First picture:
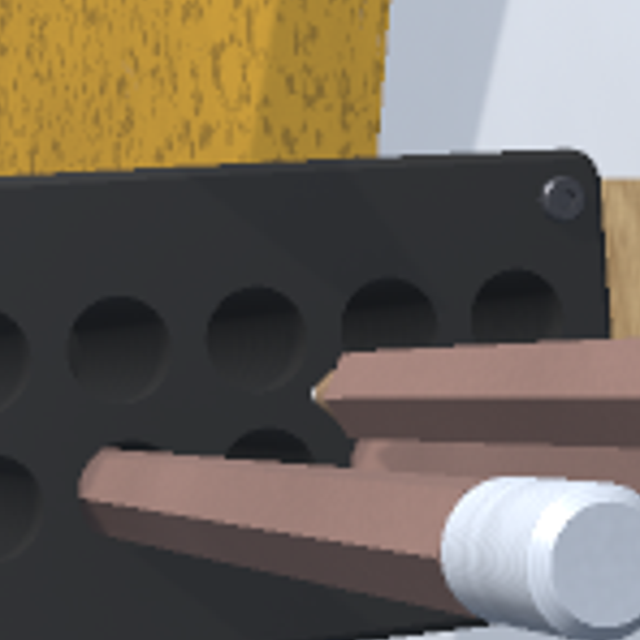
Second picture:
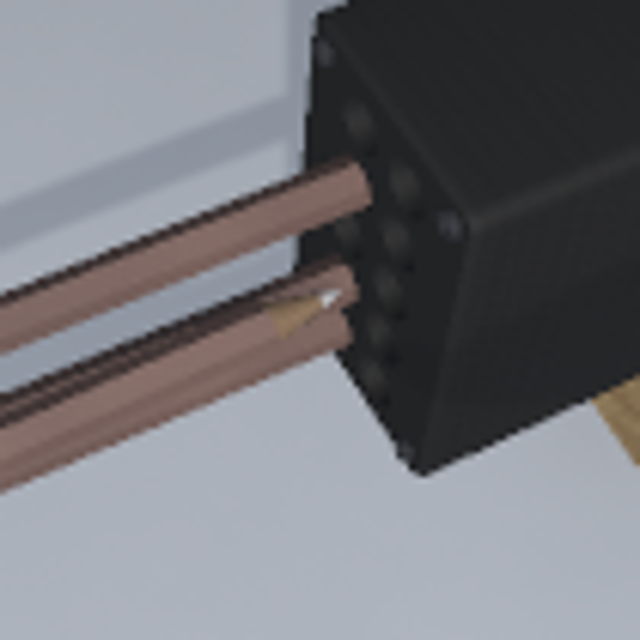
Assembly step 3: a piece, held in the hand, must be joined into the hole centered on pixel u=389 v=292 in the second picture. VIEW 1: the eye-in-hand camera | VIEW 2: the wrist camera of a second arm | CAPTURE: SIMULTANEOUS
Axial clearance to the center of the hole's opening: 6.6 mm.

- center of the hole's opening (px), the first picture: [257, 339]
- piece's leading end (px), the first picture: [314, 394]
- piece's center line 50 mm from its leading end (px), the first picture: [554, 392]
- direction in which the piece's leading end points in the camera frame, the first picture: [-0.53, 0.00, 0.85]
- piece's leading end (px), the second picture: [337, 292]
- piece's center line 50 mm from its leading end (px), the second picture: [69, 414]
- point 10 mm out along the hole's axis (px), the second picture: [338, 314]
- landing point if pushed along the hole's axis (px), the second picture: [370, 278]
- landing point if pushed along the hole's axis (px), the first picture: [293, 395]

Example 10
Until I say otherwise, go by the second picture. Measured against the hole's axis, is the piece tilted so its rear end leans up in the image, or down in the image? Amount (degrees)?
down, 1°

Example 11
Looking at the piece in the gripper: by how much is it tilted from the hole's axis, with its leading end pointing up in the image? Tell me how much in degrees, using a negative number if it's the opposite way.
+1

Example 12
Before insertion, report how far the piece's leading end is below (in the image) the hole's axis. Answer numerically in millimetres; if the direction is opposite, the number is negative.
-3

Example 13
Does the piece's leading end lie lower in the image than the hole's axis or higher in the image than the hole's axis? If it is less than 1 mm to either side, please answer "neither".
higher

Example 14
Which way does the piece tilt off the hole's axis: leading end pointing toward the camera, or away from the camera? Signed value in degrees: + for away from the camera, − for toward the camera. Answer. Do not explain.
-3

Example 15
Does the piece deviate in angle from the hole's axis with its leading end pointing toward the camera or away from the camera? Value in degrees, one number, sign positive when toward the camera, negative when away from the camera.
+3

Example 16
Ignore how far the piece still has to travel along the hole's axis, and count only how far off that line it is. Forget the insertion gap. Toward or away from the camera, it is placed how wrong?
Too far away from the camera

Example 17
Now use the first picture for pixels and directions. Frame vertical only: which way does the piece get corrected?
Toward the top

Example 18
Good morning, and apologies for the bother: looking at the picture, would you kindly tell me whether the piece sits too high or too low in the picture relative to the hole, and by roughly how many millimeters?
Too low, by 6 mm
